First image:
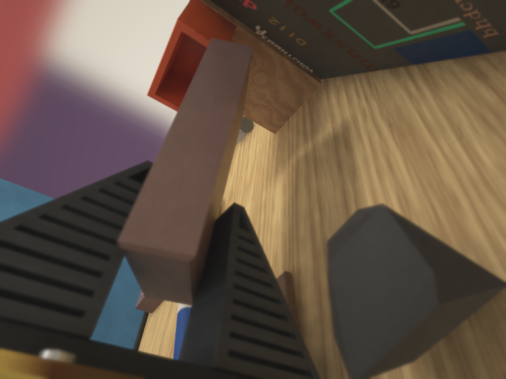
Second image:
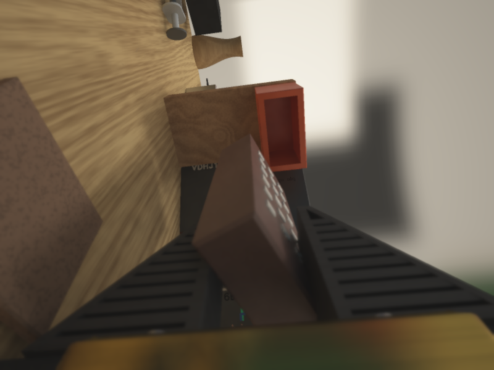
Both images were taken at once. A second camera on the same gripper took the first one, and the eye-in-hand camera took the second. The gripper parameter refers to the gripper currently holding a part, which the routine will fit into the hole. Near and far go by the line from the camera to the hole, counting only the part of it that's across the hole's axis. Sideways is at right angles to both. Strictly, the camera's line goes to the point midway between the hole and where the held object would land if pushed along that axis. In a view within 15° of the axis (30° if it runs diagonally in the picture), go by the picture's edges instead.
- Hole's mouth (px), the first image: [183, 75]
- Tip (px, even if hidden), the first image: [229, 81]
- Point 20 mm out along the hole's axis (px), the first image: [172, 97]
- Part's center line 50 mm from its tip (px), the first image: [203, 159]
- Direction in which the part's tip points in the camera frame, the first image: [0.14, -0.79, 0.60]
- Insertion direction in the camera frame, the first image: [0.10, -0.75, 0.65]
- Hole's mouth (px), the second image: [283, 133]
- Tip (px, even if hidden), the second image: [253, 170]
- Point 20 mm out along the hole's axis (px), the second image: [288, 143]
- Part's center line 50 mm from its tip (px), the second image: [256, 208]
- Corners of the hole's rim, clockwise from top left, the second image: [263, 99], [297, 95], [300, 163], [270, 166]
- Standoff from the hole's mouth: 10.1 mm
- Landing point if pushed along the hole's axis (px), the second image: [253, 164]
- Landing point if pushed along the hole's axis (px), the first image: [232, 70]
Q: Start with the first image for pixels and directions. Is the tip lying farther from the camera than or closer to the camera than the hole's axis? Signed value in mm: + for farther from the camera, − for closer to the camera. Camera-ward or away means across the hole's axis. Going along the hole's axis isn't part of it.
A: -14.4
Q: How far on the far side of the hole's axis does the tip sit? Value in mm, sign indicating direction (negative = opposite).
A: -14.4
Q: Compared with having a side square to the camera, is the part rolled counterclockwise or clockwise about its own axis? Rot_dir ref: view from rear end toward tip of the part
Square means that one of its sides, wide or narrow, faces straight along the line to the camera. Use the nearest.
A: Counterclockwise
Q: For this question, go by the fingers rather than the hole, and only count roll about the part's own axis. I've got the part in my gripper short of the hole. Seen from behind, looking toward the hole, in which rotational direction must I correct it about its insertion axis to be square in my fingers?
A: Clockwise
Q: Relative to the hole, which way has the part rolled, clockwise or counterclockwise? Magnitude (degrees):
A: Counterclockwise, 23 degrees
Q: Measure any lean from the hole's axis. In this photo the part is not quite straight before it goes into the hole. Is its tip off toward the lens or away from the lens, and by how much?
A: Toward the lens, 4°
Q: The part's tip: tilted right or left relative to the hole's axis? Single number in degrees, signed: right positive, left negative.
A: 1
